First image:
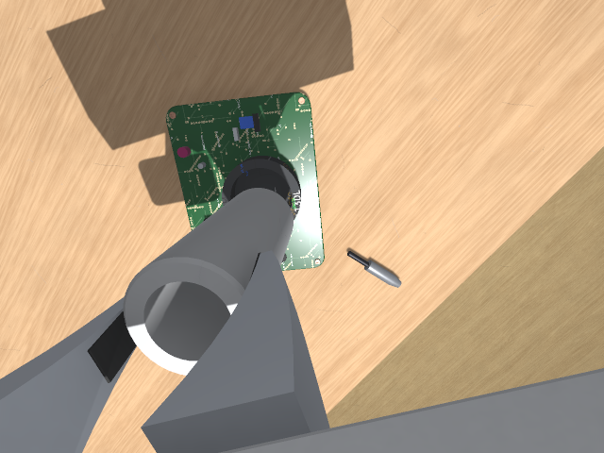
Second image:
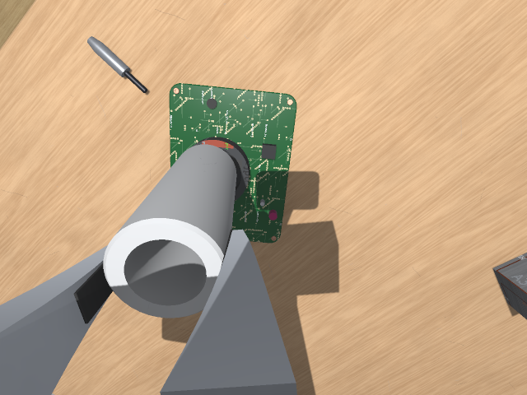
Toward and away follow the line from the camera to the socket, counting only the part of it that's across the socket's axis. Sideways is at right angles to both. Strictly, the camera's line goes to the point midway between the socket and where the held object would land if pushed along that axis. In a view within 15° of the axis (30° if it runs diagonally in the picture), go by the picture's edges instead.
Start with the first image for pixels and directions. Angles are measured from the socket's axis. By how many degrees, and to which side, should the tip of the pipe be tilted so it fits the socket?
5° to the left

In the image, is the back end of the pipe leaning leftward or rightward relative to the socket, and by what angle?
Leftward, 5°

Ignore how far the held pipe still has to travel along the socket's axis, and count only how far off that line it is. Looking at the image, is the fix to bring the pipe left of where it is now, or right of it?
The fix is to bring it left.

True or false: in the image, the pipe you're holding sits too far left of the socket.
False

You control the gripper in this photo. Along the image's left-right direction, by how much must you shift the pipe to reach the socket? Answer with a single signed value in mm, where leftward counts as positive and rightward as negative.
+4.5 mm

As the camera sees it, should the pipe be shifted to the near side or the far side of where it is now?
the near side

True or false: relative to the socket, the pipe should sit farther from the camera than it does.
False

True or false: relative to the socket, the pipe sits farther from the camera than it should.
True
